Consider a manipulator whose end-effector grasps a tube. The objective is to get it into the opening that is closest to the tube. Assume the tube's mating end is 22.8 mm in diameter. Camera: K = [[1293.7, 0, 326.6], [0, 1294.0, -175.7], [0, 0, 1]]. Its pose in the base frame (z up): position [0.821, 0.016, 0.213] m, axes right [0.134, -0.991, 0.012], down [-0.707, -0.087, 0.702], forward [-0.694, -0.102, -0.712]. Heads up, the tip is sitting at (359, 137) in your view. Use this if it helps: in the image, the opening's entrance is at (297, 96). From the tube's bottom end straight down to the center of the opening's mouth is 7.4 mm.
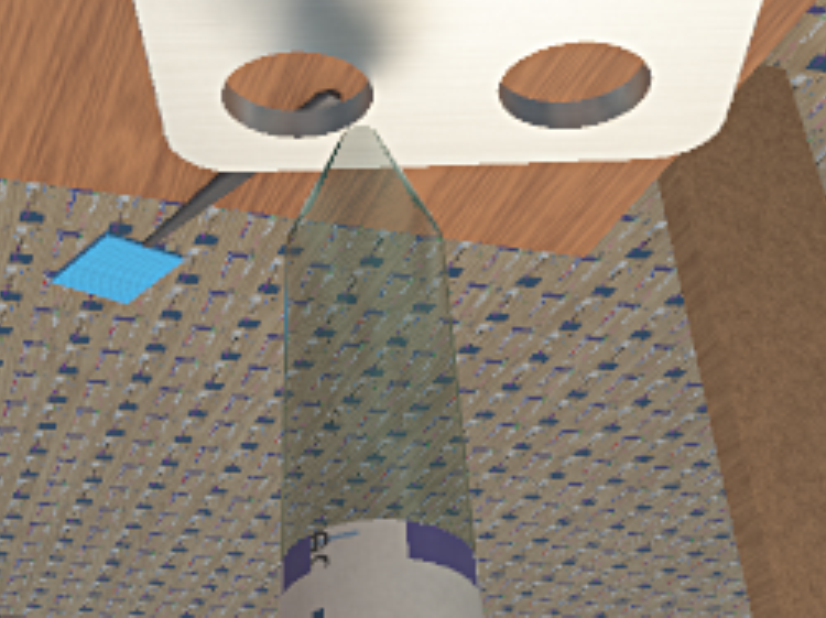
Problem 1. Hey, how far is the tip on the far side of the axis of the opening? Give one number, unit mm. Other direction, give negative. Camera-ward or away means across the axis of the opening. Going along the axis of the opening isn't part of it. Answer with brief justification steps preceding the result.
Tip at (359, 137), opening at (297, 96)
Gap along the axis ≈ 7.4 mm
Pushed straight in, it lands at (358, 97)
Its miss has a component of 1.2 px further from the camera
Scale that way ≈ 3.53 px/mm
Offset = 1.2 / 3.53 = 0.3 mm
Answer: 0.3

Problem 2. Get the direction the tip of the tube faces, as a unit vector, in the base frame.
[-0.17, -0.02, -0.99]

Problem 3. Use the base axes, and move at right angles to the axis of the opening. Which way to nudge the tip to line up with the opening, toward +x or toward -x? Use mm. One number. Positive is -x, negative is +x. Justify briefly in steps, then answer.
Move to the right ≈ -9.8 mm, along [0.14, -0.99, 0.00]
Move further from the camera ≈ -0.3 mm, along [-0.99, -0.14, 0.00]
x: -9.8 × 0.14 + -0.3 × -0.99 = -1.1 mm
Answer: 1.1

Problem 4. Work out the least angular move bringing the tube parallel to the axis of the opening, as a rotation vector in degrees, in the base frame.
[1, -10, 0]

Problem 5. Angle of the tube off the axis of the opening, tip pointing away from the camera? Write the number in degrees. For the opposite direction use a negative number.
10

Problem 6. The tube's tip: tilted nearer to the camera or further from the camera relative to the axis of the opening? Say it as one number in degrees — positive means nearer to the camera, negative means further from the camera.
-10

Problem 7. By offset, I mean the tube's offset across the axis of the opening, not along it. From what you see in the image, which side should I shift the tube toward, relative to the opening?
The left

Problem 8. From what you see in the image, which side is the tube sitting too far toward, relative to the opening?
The right
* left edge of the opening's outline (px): (221, 97)
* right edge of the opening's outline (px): (373, 95)
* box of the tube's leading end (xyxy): [341, 125, 378, 149]
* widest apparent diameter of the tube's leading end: 36 px
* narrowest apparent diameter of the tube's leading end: 25 px
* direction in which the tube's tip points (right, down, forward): [-0.01, -0.57, 0.82]
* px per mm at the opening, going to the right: 6.2
